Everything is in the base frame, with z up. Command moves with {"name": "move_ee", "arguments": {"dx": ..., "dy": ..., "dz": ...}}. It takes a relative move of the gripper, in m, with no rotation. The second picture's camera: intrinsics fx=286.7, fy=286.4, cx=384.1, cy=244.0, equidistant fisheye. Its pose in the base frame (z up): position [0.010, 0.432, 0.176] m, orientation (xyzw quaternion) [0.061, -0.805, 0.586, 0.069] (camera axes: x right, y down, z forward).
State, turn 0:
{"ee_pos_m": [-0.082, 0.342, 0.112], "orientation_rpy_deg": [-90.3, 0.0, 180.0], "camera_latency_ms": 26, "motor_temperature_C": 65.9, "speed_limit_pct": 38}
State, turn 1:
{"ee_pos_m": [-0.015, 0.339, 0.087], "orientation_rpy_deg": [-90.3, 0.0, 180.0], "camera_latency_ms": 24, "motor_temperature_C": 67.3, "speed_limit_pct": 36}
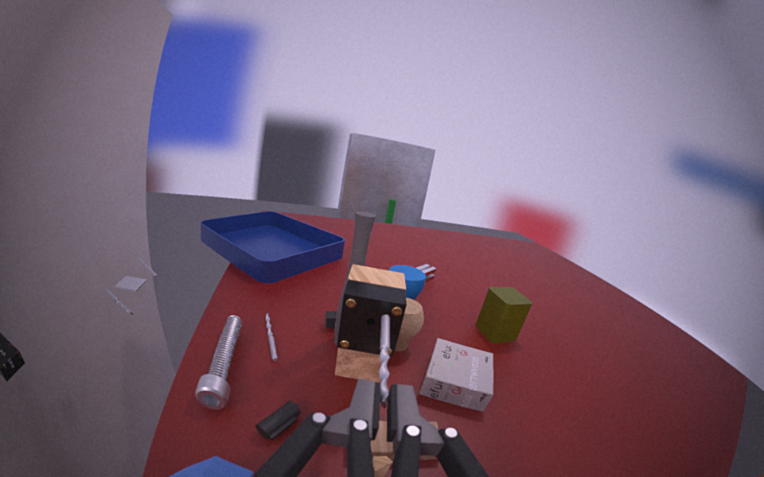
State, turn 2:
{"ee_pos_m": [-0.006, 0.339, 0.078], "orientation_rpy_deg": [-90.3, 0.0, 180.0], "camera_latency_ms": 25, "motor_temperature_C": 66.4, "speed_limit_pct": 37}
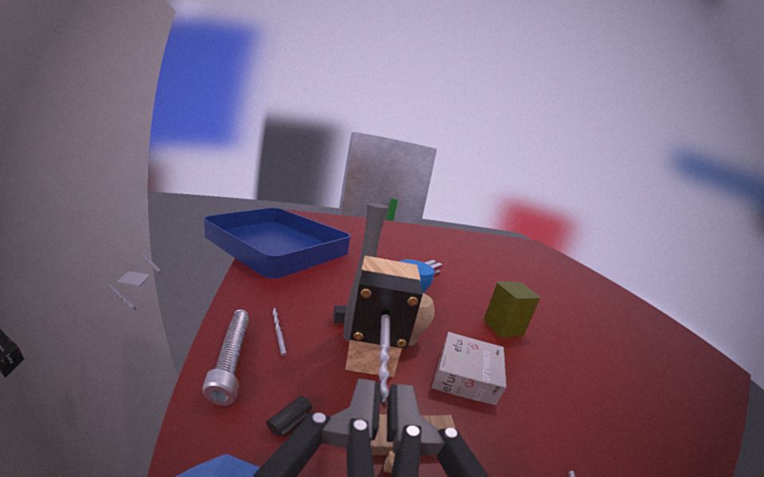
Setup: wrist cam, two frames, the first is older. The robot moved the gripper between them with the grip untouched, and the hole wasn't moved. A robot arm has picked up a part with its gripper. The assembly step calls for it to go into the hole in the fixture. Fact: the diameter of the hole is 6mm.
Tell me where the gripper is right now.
[-0.006, 0.339, 0.078]
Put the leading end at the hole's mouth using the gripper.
{"name": "move_ee", "arguments": {"dx": 0.000, "dy": -0.006, "dz": 0.000}}
